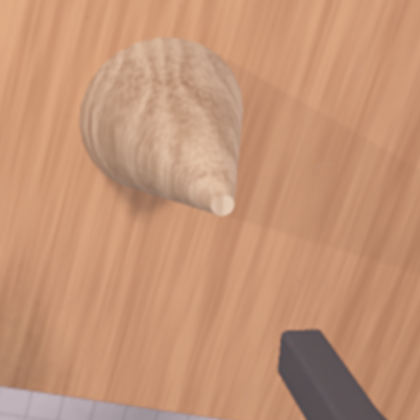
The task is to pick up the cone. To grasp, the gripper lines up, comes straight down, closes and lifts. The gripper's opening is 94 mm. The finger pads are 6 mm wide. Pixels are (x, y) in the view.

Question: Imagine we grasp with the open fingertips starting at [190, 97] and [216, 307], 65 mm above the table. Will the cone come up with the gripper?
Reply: Yes.
